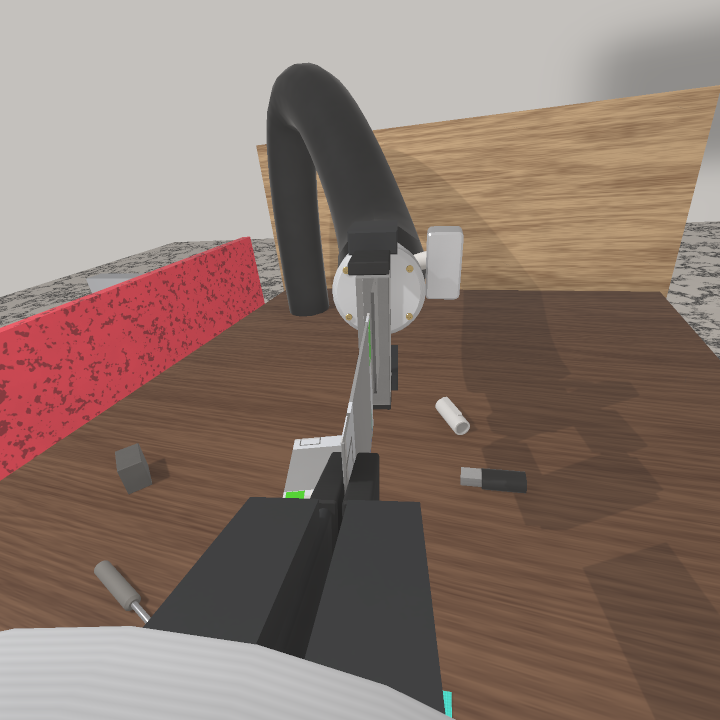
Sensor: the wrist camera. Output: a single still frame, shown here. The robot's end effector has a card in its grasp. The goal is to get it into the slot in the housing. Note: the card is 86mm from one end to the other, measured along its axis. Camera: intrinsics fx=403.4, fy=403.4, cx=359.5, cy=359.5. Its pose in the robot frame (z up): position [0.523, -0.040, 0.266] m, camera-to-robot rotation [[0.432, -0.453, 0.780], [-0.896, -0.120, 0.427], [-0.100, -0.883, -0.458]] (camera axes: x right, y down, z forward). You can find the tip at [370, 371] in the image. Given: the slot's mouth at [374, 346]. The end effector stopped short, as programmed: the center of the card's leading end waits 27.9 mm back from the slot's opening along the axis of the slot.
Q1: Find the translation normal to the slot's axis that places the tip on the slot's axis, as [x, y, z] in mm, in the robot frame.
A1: [0.0, 0.0, 0.0]
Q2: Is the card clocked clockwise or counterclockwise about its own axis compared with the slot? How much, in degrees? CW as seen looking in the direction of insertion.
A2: 0.0°
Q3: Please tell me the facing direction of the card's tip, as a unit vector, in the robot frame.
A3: [0.93, 0.36, -0.04]
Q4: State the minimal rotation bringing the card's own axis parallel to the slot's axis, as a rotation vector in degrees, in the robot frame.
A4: [0, 0, 0]
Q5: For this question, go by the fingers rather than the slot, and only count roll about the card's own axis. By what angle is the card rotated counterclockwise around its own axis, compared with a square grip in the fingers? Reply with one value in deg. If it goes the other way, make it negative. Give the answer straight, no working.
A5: 0.0
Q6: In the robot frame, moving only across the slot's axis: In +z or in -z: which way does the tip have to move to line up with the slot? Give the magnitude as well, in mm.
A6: 0.0 mm
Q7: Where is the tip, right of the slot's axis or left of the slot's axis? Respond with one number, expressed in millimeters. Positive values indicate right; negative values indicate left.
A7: 0.0
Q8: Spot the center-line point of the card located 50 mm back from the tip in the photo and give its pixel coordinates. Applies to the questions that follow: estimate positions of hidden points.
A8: [361, 442]
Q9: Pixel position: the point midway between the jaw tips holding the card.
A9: [355, 486]
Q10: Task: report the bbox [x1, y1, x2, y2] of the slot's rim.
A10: [370, 294, 376, 392]
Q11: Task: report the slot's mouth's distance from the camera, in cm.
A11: 20.0 cm
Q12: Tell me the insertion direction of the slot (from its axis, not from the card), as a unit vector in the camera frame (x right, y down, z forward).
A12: [0.08, -0.43, 0.90]
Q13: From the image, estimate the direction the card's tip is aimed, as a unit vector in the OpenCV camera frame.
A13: [0.08, -0.43, 0.90]
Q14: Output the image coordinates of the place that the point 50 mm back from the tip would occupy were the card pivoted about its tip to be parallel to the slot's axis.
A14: [361, 442]
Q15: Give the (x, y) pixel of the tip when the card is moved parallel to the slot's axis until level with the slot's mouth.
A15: [374, 346]
